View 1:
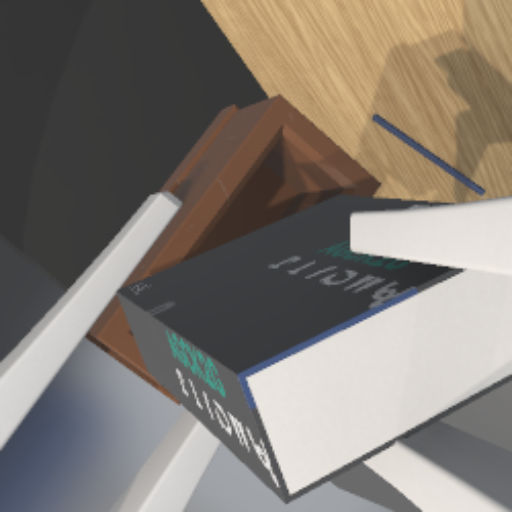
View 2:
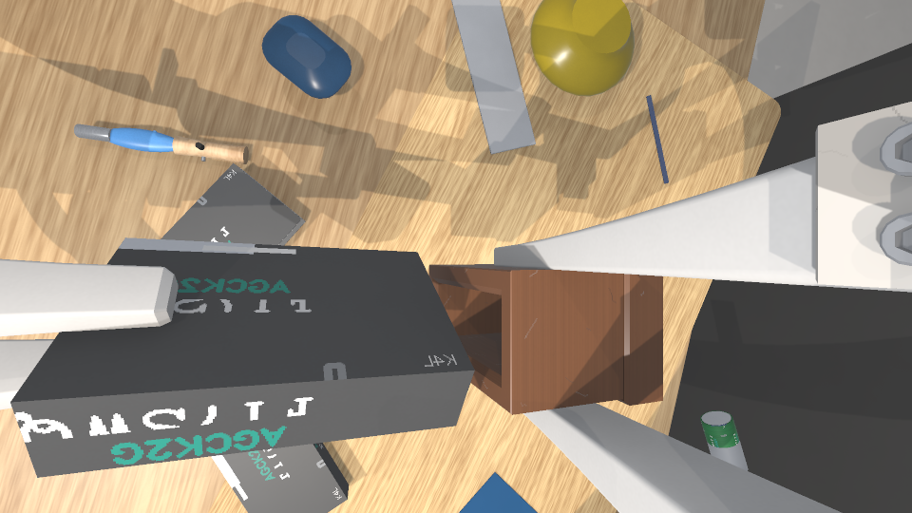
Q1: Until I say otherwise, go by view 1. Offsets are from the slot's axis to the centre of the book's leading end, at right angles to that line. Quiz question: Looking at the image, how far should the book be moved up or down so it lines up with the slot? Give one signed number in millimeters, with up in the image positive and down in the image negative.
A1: +5.8 mm
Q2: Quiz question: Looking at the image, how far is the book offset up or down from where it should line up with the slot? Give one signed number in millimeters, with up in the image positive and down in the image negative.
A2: -5.8 mm
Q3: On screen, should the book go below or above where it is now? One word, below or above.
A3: above
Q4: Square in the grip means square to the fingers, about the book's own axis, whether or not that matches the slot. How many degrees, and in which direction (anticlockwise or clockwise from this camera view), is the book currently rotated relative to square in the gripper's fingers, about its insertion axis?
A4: 22°, anticlockwise
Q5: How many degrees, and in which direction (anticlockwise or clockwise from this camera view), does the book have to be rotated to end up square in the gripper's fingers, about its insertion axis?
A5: 22°, clockwise
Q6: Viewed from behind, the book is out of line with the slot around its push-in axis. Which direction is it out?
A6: Clockwise
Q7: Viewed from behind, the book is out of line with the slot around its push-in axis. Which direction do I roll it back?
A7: Counterclockwise
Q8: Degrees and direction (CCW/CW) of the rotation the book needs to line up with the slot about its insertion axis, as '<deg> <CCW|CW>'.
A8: 30 CCW
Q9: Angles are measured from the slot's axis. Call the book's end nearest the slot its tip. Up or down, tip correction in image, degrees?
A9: Down 4°
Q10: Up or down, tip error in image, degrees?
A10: Up 4°
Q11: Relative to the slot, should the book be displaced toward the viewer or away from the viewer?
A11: Away from the viewer
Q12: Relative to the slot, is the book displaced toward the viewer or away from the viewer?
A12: Toward the viewer
